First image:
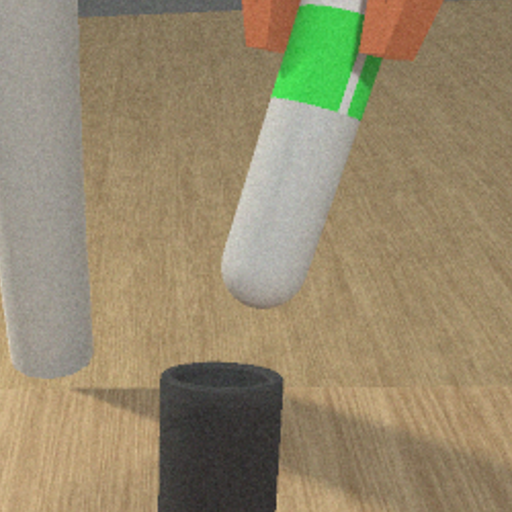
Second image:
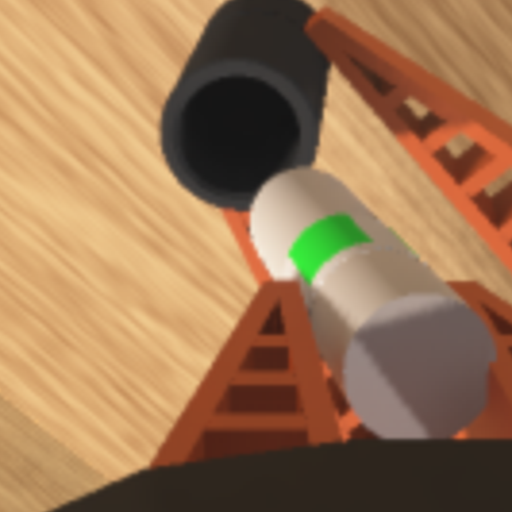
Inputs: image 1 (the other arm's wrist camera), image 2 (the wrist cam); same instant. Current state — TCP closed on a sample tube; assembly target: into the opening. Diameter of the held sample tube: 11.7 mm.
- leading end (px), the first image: [251, 306]
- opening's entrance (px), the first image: [221, 374]
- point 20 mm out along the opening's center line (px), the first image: [226, 240]
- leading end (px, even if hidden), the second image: [295, 211]
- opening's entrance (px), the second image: [238, 136]
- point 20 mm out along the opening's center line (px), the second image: [219, 193]
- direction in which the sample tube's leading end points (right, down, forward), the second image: [-0.10, -0.14, 0.98]
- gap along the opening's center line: 1.17 cm
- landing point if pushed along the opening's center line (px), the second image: [301, 176]
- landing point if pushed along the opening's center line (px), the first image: [247, 388]

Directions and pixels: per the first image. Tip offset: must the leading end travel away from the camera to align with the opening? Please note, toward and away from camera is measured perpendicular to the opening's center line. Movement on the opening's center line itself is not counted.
yes

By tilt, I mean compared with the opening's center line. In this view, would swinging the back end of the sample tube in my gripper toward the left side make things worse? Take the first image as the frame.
No

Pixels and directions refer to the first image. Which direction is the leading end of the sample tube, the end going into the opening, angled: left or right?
left

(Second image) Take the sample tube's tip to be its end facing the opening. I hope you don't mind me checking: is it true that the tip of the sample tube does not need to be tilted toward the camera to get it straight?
No
